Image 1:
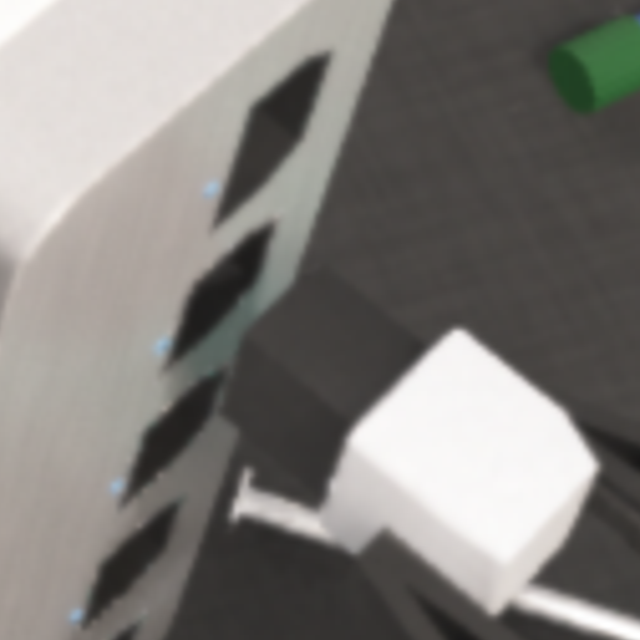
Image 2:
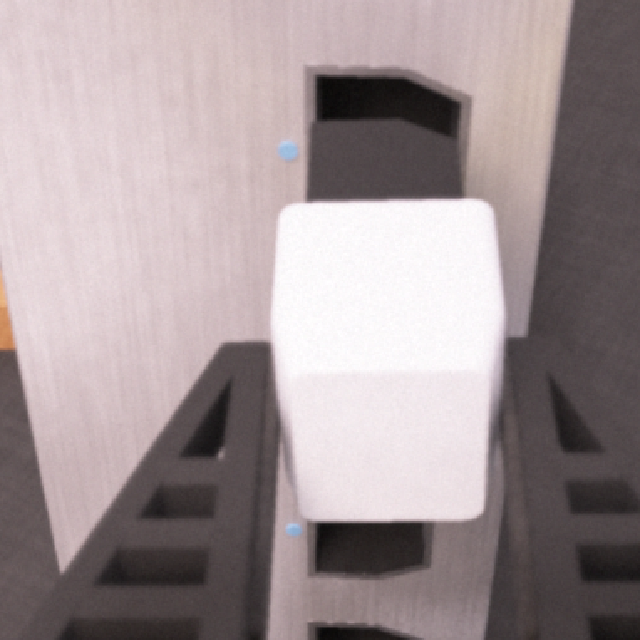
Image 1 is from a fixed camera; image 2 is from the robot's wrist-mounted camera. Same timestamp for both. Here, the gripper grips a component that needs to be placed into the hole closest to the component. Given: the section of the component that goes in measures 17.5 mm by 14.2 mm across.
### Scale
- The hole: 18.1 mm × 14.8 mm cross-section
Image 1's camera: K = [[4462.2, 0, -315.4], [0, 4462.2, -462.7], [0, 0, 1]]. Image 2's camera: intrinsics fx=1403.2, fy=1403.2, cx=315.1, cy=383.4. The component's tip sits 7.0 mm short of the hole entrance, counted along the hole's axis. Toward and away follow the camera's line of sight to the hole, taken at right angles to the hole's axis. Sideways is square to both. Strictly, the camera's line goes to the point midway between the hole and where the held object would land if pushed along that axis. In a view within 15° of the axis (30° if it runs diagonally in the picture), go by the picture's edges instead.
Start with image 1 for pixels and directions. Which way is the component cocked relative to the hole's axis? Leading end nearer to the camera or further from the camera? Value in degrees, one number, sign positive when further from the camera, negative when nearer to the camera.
-1
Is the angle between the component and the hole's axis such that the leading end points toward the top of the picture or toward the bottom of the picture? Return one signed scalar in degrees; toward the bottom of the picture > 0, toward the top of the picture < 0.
+1
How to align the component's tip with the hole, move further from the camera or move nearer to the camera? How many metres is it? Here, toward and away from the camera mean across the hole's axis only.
Nearer, 0.0001 m
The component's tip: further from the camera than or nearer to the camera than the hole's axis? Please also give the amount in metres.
Further, 0.0001 m
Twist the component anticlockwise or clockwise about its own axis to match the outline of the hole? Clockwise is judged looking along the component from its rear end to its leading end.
Clockwise
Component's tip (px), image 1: (271, 331)
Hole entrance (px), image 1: (222, 289)
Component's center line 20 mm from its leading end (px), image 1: (418, 452)
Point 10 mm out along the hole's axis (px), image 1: (292, 349)
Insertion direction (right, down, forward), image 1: [-0.70, -0.57, 0.42]
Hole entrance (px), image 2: (386, 152)
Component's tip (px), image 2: (385, 192)
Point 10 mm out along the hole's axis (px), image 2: (384, 210)
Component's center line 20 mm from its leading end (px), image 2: (387, 324)
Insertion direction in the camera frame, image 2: [0.05, -0.69, 0.72]
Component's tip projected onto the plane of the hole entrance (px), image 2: (386, 152)
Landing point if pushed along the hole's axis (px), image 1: (222, 289)
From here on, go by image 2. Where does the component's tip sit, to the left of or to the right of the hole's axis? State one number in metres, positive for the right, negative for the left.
+0.0001
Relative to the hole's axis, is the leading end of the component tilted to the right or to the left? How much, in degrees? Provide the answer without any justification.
Left, 1 deg
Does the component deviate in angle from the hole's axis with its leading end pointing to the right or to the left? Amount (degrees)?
Left, 1 deg
